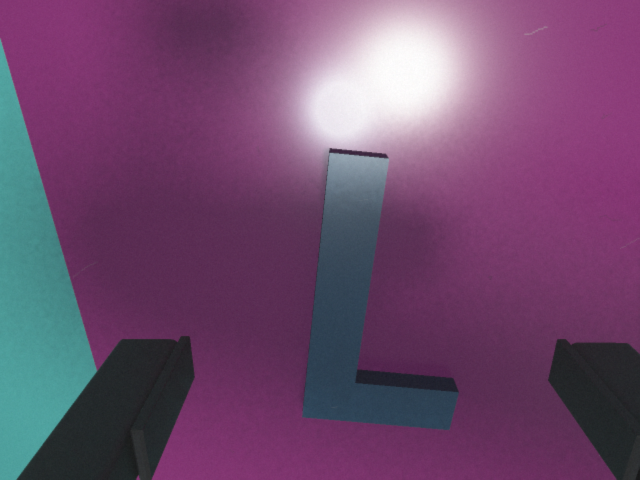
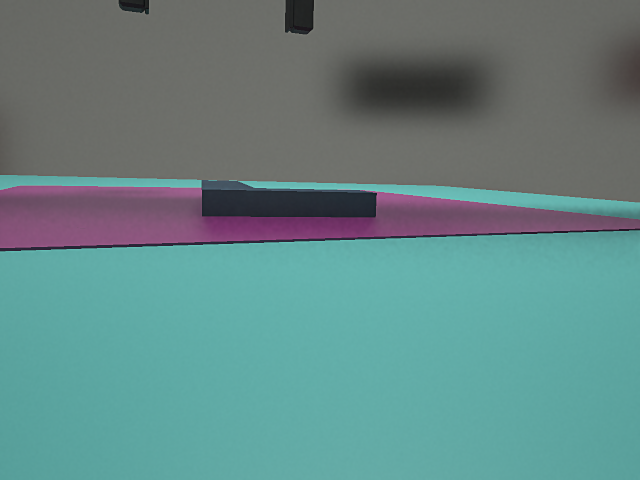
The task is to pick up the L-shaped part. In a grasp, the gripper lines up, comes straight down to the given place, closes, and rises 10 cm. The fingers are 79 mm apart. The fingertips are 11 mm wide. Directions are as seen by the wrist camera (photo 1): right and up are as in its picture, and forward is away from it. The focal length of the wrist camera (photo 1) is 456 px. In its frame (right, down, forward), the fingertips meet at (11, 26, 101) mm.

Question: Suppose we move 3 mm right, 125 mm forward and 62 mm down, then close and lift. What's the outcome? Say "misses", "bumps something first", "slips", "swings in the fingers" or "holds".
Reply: bumps something first

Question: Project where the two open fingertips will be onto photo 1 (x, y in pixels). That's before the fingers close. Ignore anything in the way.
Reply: (269, 415) and (429, 417)

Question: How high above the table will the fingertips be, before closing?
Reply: 9 mm

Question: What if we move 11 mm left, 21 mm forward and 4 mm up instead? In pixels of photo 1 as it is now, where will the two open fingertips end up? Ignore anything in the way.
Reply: (172, 320) and (468, 322)

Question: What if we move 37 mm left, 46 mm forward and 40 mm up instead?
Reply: (118, 195) and (363, 196)

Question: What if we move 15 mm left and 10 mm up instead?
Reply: (124, 313) and (482, 315)

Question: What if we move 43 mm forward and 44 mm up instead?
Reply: (230, 182) and (481, 183)

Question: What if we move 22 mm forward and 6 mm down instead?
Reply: (215, 358) and (509, 361)

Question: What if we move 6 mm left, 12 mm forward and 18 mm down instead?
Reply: (183, 418) and (504, 421)

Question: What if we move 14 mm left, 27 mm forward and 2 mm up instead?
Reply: (170, 323) and (452, 325)
